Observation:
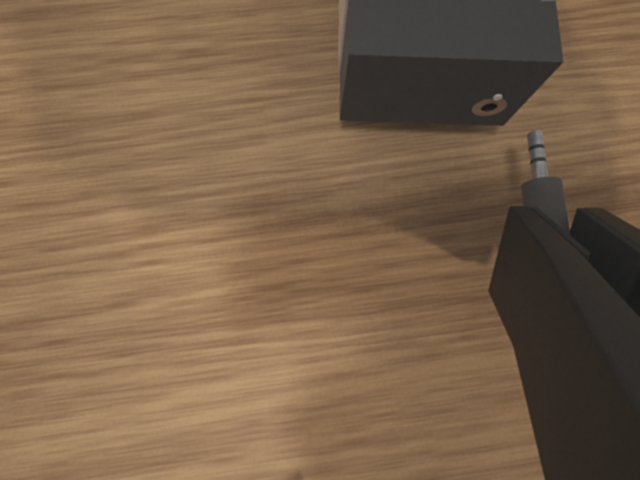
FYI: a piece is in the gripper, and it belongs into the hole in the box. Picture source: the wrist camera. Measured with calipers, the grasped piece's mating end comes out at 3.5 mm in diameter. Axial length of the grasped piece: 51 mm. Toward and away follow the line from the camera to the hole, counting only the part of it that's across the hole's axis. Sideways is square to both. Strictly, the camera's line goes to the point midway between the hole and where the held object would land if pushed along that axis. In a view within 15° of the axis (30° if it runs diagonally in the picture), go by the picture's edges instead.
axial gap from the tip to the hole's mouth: 6.5 mm
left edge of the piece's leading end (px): x=528, y=133
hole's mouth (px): x=489, y=107
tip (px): x=534, y=132
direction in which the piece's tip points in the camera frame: [0.02, -0.96, 0.26]

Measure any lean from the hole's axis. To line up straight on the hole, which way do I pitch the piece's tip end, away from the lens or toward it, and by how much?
Toward the lens, 2°

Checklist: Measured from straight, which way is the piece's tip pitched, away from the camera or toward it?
The tip is pitched 2° away from the camera.
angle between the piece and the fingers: 47°
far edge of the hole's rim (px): x=489, y=111
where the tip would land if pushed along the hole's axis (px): x=531, y=109
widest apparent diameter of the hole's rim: 17 px
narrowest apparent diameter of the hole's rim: 8 px
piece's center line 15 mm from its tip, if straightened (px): x=540, y=188
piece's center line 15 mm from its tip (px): x=541, y=187

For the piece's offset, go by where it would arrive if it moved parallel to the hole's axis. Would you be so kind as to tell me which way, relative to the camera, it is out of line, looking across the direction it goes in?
Away from the camera

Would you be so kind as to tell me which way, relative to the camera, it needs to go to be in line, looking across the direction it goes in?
Toward the camera
